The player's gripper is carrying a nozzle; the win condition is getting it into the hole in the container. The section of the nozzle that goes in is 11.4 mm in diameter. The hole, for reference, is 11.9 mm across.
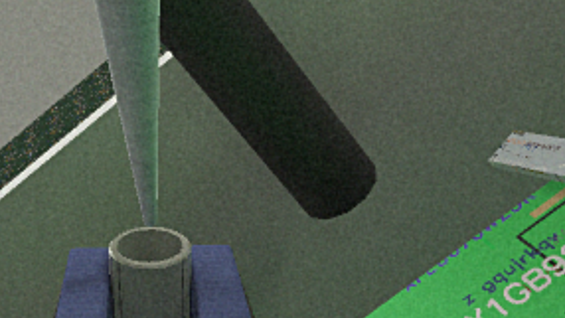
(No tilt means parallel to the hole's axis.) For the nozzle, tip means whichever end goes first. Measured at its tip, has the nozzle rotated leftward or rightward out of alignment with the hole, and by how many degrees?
Rightward, 3.4°
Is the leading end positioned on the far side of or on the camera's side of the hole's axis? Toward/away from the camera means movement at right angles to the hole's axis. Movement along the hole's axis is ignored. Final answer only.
camera's side
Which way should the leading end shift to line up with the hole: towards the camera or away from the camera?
away
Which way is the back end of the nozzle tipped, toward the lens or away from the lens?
Toward the lens
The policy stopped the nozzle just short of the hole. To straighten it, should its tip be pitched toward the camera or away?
Its tip should be pitched toward the camera.
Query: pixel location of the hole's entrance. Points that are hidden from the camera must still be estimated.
(149, 245)
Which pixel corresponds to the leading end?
(150, 223)
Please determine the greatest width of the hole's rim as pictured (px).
66 px
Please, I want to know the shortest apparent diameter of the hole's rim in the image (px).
32 px
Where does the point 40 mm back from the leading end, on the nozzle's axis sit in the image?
(127, 6)
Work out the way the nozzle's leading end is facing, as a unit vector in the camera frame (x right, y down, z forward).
[0.11, 0.89, 0.43]
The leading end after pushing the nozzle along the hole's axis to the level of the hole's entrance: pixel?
(151, 249)
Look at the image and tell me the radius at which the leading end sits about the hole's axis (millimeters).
1.6 mm
